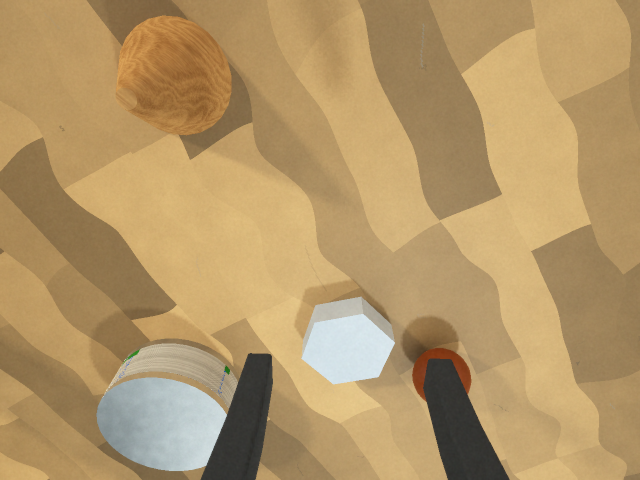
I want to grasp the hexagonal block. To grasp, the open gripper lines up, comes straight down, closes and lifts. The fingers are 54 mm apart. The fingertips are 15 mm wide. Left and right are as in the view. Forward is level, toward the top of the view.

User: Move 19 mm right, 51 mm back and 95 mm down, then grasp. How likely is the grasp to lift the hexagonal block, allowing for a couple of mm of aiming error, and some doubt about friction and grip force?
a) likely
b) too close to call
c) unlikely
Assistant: c

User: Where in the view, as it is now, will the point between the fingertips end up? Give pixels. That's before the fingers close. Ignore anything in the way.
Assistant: (371, 320)

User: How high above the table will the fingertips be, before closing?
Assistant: 13 mm

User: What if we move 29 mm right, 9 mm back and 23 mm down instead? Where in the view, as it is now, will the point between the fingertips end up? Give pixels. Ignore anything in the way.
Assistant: (416, 350)

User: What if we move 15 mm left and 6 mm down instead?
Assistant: (305, 359)

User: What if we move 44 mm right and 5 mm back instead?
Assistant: (471, 384)

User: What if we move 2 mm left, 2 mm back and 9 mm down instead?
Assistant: (343, 358)
